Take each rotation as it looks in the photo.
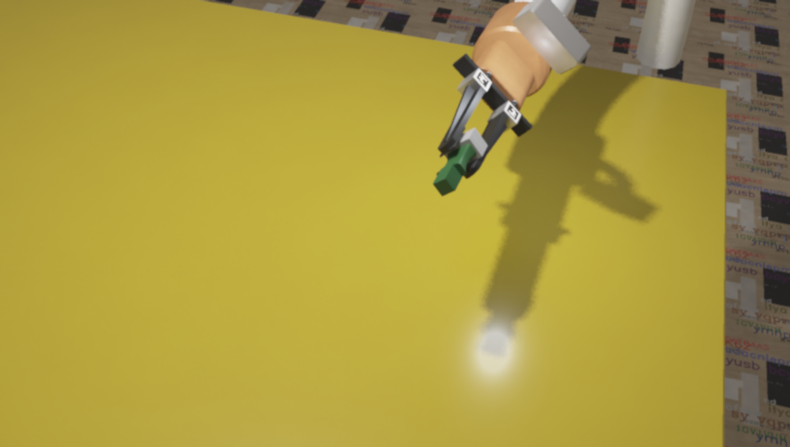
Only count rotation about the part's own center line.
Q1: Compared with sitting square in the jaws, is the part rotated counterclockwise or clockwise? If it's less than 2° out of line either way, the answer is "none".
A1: Clockwise
